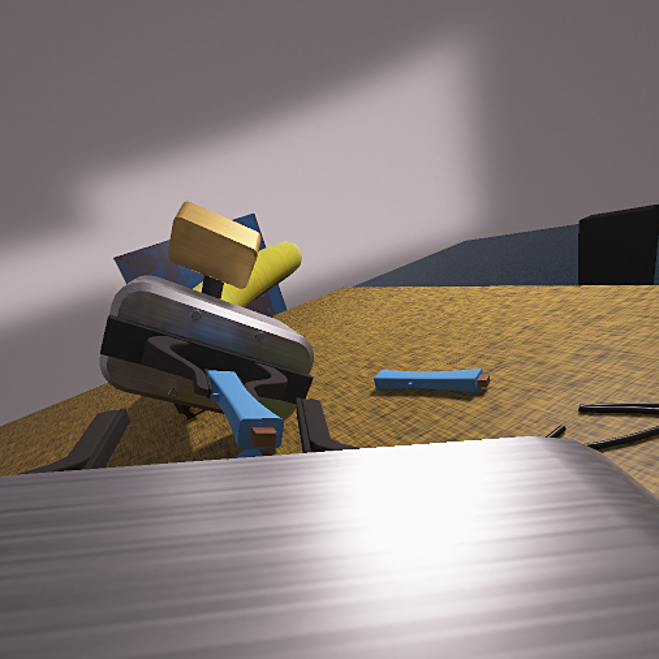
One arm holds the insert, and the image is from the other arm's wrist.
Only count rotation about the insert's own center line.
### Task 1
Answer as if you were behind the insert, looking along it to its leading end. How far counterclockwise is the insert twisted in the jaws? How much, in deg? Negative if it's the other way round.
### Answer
-12.2

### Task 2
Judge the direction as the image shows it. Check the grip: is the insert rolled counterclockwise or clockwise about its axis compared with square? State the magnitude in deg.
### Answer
counterclockwise, 12.2°

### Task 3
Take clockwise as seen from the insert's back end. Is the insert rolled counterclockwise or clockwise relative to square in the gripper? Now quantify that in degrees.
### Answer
clockwise, 12.2°
